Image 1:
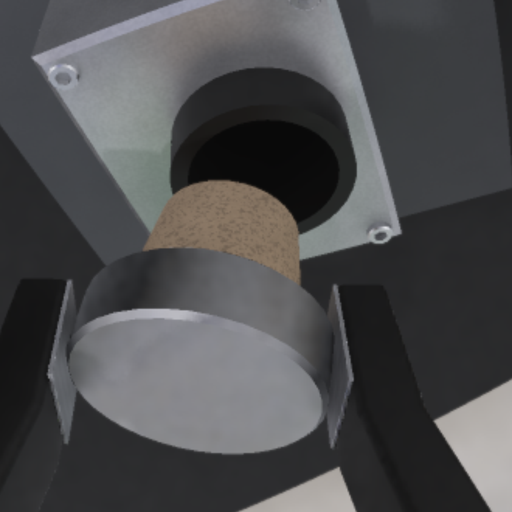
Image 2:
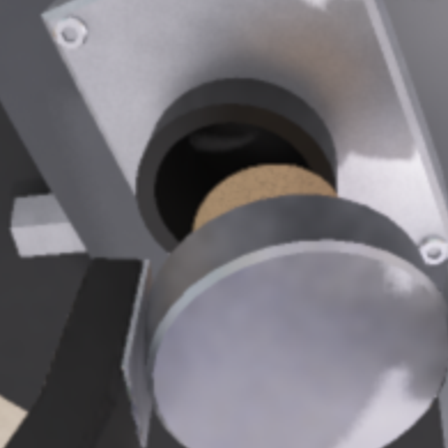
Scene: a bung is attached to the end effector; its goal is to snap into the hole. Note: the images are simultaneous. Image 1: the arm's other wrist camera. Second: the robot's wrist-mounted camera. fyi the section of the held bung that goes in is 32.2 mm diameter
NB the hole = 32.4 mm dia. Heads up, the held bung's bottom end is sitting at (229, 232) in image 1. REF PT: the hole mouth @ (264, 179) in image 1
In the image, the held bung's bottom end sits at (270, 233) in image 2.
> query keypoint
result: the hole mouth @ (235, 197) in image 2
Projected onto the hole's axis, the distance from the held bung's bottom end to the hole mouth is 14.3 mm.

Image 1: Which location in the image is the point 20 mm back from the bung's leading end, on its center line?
(211, 312)

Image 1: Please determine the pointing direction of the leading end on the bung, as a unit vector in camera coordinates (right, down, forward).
[0.18, -0.73, 0.66]

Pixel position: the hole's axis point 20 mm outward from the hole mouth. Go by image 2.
(223, 254)

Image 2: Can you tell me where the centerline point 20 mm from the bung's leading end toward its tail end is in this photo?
(287, 301)

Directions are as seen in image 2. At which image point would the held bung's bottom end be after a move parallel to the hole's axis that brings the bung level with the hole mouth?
(275, 193)

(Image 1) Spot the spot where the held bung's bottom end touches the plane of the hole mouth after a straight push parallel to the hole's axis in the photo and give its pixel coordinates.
(226, 182)

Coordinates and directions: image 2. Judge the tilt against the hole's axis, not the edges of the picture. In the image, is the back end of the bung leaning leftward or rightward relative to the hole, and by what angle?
Rightward, 11°

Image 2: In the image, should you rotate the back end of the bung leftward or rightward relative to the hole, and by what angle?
Leftward, 11°

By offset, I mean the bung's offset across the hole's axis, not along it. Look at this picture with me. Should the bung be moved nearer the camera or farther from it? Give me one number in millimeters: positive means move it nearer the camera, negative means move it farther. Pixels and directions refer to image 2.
-2.2 mm

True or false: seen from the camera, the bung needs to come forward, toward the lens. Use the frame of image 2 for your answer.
False
